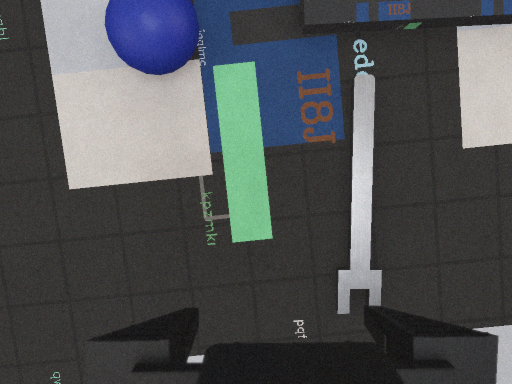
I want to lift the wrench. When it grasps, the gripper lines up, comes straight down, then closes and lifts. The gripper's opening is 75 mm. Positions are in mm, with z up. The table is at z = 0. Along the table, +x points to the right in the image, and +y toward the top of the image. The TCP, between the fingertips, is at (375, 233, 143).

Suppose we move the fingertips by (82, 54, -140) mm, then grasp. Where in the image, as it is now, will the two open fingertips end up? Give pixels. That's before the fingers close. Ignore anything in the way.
(324, 179) and (416, 178)

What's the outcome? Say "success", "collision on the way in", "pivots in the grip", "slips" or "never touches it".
success

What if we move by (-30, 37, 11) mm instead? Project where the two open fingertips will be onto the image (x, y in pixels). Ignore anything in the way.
(122, 242) and (302, 239)

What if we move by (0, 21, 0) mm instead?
(198, 271) and (365, 269)

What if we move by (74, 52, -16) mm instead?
(355, 200) and (510, 198)
